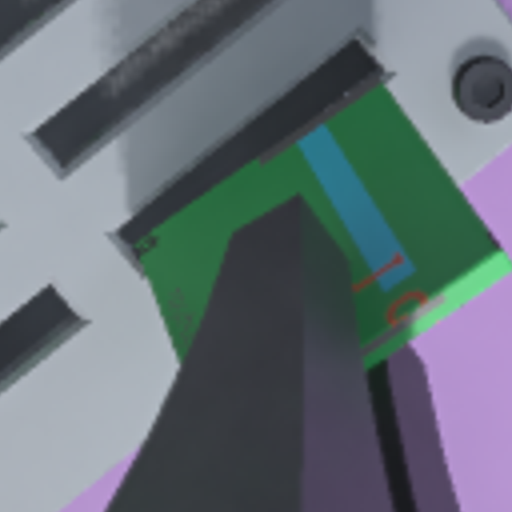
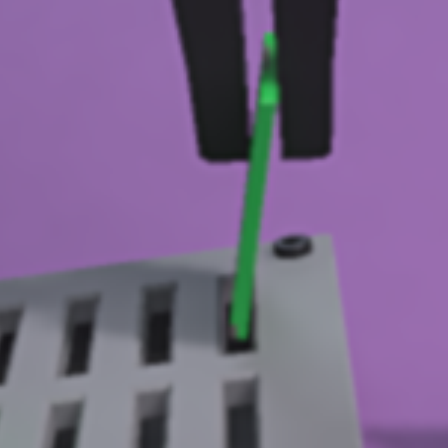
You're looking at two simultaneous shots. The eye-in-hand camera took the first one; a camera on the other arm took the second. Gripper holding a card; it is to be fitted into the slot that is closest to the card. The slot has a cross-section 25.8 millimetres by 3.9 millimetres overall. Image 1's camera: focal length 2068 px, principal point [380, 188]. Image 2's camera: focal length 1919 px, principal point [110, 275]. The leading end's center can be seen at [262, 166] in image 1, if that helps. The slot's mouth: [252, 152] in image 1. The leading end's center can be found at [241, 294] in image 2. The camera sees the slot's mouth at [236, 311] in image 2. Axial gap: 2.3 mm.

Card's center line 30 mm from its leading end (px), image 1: [356, 345]
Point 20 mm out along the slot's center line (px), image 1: [287, 196]
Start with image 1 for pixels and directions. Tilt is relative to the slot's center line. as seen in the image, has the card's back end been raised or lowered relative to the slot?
it's been lowered.
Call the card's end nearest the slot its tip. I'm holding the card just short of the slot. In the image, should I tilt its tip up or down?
Down
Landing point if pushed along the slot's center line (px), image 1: [258, 162]
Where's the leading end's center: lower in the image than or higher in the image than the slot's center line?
Lower
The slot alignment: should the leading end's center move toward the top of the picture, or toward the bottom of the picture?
Up
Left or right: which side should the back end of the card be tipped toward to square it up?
Left
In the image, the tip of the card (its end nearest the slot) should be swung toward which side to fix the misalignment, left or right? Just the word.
right
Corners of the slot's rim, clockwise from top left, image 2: [221, 276], [249, 272], [252, 350], [221, 354]
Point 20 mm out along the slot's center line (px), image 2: [213, 168]
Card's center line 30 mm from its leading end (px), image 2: [268, 80]
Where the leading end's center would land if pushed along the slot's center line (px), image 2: [243, 310]
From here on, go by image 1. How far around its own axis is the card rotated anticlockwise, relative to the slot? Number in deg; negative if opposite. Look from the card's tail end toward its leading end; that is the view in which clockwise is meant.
-3
